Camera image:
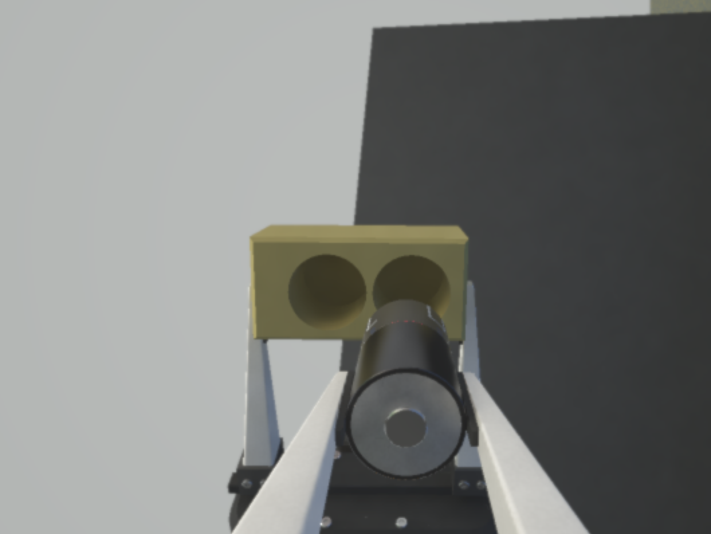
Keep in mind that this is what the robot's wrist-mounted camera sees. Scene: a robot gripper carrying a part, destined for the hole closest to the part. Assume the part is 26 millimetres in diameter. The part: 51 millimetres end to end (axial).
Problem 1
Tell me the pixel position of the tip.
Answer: (405, 339)
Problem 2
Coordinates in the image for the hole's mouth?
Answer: (411, 293)
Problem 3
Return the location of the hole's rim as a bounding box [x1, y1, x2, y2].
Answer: [372, 255, 450, 330]
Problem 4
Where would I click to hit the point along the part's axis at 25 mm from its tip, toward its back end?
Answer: (405, 374)
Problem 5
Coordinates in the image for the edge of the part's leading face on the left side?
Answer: (364, 342)
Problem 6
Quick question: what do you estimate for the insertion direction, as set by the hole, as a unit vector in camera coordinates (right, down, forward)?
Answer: [-0.01, -0.17, 0.99]
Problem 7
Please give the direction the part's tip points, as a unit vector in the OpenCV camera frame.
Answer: [0.01, -0.16, 0.99]
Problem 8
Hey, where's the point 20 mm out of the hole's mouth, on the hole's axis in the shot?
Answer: (413, 310)
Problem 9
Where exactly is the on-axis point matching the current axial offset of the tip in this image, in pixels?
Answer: (414, 319)
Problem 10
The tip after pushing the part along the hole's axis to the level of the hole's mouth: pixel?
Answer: (404, 310)
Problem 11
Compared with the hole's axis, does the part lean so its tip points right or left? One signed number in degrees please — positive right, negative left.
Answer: +1
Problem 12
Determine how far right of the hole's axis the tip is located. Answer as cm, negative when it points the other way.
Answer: -0.30
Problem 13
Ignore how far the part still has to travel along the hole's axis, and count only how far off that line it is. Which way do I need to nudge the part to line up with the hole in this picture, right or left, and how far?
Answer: Right, 3.0 mm
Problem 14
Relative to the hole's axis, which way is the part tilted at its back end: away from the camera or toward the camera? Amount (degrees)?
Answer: 0°
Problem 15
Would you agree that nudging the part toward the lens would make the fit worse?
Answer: No
